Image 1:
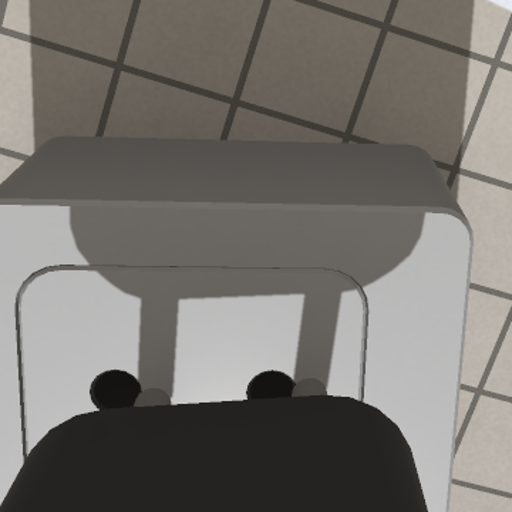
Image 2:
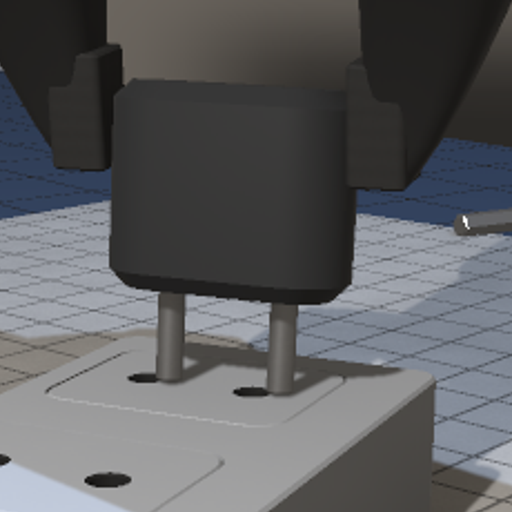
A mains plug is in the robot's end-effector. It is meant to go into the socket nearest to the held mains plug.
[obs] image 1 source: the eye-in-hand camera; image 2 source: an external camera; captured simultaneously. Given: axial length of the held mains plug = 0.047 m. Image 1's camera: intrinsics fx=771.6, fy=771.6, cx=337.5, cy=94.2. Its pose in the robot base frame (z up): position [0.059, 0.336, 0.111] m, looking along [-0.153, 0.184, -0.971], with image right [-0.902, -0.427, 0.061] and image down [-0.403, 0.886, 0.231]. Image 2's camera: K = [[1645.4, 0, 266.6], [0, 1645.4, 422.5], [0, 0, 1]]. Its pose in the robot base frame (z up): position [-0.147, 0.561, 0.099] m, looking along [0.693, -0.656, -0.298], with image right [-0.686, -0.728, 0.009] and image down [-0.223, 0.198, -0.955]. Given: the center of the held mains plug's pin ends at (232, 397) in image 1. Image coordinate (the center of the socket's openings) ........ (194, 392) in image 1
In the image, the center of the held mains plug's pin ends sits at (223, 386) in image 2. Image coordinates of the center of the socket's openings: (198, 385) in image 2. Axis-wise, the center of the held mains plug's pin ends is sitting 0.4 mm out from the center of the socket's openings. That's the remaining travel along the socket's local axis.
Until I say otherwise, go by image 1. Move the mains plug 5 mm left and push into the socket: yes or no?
No. Tilt the mains plug's rear end 6 degrees to the far side, pivoting on its tip. Turn it 4 degrees clockwise, as seen from its rear end. Then make that move, and push it straight in.
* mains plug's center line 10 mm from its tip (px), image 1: (226, 445)
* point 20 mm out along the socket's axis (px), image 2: (198, 263)
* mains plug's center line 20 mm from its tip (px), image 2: (229, 262)
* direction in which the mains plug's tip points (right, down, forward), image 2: [-0.05, 0.98, 0.21]
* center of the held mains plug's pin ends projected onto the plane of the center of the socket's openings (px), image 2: (223, 389)
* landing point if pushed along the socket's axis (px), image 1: (232, 395)
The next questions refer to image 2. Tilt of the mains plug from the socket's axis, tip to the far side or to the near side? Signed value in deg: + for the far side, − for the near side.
-5
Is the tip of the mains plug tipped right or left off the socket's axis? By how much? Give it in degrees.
3 degrees left
